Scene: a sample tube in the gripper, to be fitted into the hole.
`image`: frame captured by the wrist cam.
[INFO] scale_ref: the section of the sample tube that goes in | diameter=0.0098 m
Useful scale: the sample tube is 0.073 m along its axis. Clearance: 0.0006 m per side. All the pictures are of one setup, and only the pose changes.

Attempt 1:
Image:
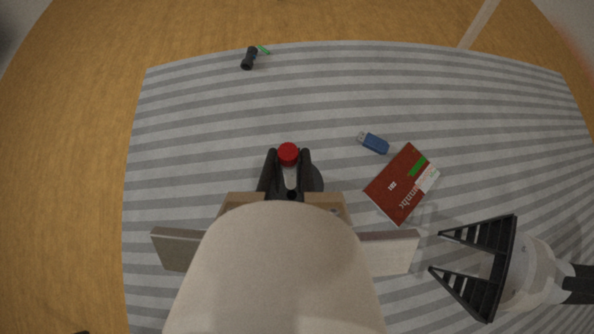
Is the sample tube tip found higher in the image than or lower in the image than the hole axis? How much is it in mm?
0 mm

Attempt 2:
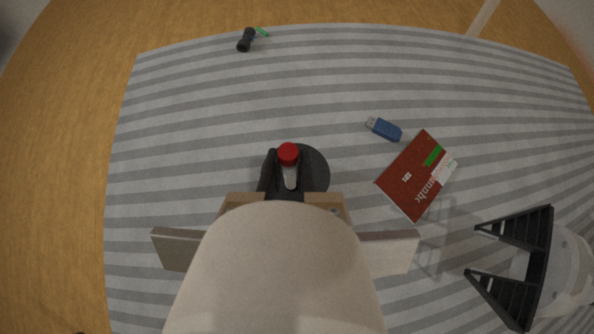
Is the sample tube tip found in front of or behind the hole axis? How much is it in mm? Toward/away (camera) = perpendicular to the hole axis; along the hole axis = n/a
Behind, 1 mm

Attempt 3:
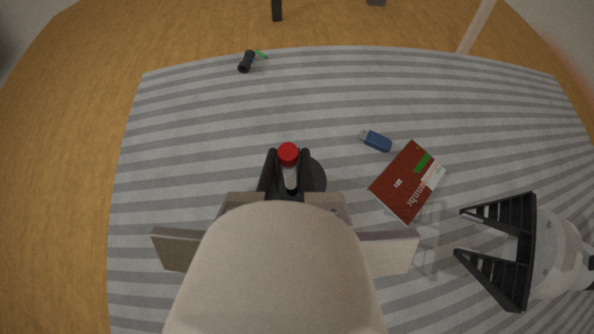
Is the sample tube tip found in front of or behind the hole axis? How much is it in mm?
In front, 1 mm

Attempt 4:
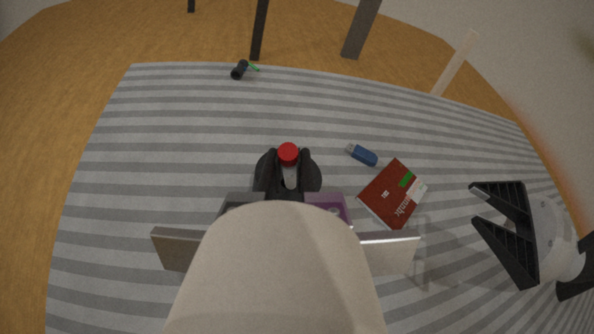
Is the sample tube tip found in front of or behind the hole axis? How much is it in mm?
In front, 1 mm

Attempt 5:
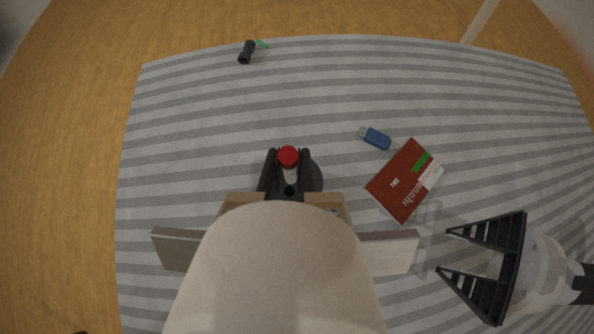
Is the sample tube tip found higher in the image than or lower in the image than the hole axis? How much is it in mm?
Higher, 4 mm

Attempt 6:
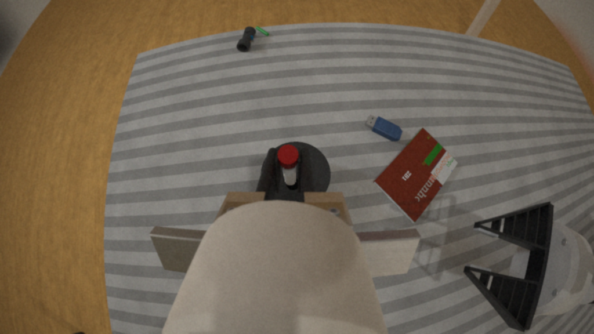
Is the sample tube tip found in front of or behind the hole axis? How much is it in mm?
Behind, 4 mm
